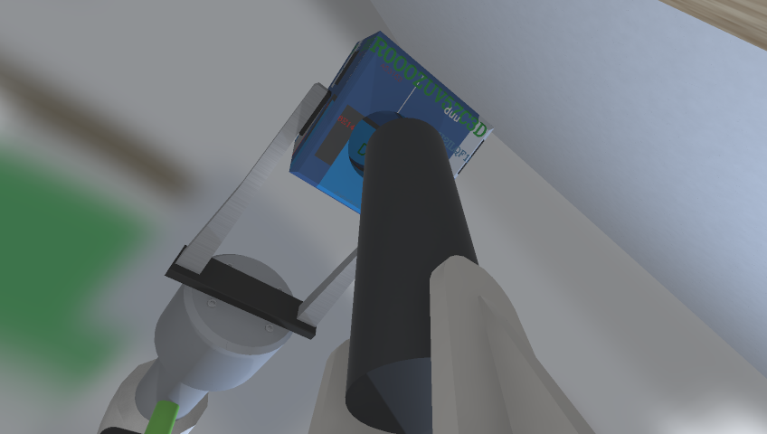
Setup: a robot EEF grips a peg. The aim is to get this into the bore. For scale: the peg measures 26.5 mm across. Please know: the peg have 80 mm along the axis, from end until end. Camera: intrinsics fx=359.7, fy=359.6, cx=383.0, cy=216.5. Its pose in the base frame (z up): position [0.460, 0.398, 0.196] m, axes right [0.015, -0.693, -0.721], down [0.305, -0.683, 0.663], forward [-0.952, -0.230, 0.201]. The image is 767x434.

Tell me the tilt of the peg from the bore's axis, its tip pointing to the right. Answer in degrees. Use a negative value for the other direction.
10
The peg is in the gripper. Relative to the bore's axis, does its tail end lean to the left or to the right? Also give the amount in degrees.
10° left
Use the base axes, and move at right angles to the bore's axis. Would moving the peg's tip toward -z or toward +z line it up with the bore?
+z
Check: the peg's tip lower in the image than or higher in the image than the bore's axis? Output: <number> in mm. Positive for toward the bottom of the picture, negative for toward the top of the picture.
-0.3
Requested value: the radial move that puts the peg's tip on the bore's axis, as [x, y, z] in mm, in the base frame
[0.7, 2.7, 3.3]
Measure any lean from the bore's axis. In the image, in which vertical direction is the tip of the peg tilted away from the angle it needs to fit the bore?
Up
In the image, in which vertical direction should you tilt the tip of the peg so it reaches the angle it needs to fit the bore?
Down
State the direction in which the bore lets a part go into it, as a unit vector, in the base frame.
[-0.98, 0.18, 0.07]
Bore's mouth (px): [384, 148]
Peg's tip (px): [405, 155]
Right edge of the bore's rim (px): [420, 147]
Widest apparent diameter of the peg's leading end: 80 px
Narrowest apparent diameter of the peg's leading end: 70 px
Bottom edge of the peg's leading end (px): [403, 188]
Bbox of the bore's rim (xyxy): [348, 110, 420, 183]
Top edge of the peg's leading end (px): [406, 117]
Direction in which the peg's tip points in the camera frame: [0.00, -0.62, 0.78]
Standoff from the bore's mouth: 13.3 mm
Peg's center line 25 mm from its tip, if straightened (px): [427, 176]
